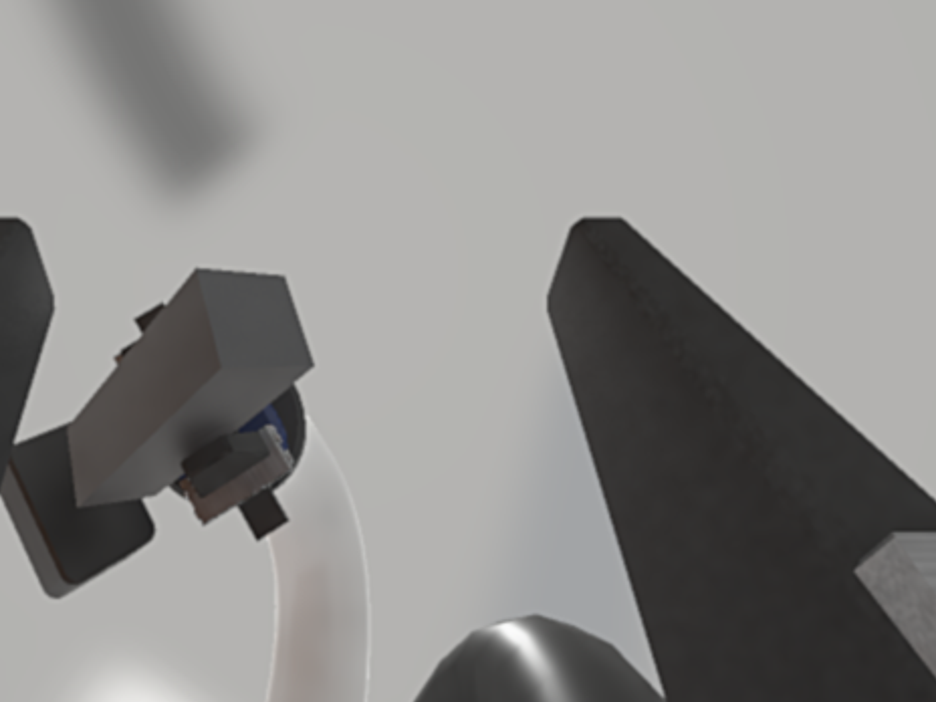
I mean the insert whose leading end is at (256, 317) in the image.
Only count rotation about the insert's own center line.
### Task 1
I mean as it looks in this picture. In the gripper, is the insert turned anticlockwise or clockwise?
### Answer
clockwise
